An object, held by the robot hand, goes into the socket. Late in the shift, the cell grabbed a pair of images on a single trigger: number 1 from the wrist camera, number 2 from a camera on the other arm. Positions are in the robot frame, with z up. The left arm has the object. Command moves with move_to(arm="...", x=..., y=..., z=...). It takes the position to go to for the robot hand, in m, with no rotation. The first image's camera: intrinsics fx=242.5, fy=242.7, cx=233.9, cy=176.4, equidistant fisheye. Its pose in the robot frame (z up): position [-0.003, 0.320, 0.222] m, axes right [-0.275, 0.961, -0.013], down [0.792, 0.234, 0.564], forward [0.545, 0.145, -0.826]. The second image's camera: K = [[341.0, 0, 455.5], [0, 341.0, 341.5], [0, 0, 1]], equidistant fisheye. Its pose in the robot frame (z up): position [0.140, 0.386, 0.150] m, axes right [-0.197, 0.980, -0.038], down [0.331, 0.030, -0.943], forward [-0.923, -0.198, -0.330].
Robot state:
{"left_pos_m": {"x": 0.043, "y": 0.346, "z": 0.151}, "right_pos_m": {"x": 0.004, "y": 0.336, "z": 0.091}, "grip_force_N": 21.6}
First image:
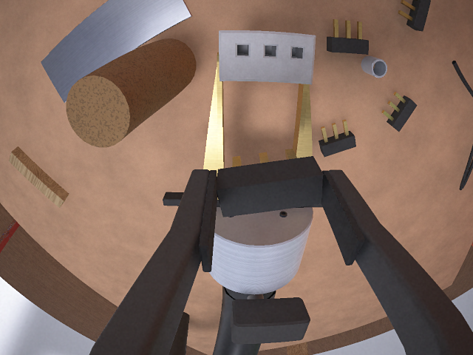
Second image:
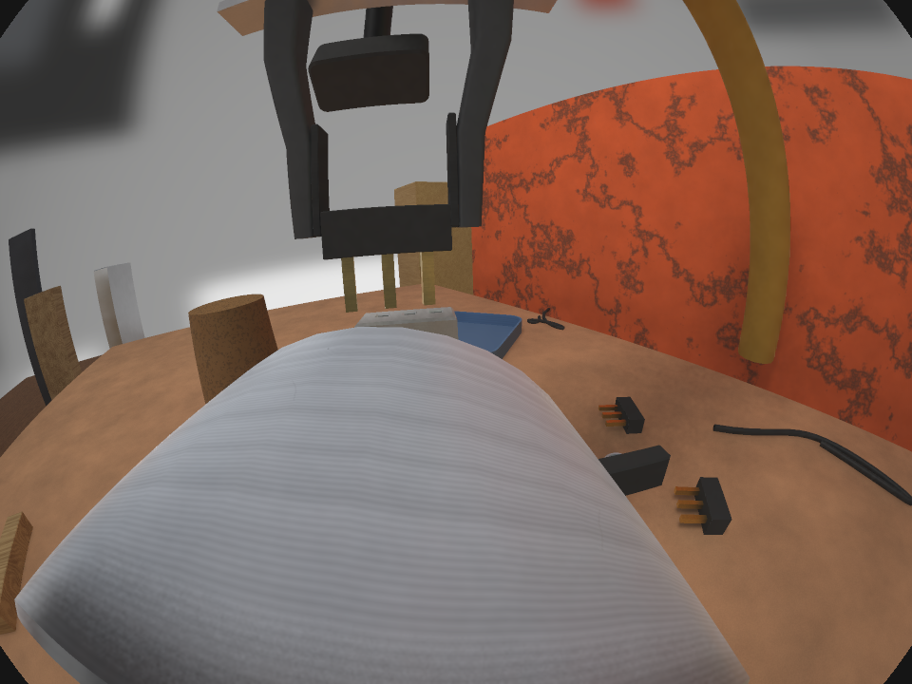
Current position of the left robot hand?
{"x": 0.043, "y": 0.346, "z": 0.151}
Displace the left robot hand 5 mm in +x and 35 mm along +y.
move_to(arm="left", x=0.048, y=0.381, z=0.151)
